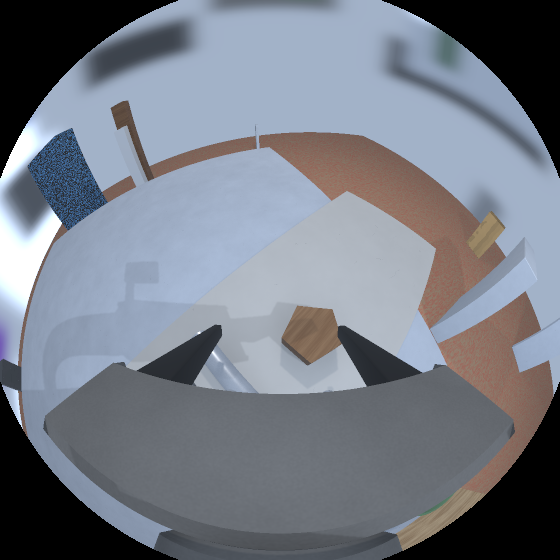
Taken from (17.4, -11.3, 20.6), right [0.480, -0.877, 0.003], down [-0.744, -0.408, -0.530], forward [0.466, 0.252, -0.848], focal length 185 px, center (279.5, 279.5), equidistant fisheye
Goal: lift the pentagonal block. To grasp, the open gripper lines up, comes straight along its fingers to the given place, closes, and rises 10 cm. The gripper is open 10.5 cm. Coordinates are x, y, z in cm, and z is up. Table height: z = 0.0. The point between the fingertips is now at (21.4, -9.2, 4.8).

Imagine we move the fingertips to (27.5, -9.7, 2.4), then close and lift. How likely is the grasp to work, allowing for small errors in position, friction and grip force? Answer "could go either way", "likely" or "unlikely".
unlikely

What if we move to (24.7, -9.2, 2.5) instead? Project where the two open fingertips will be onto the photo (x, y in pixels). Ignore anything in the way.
(245, 310) and (342, 310)

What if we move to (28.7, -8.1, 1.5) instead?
(257, 283) and (341, 283)
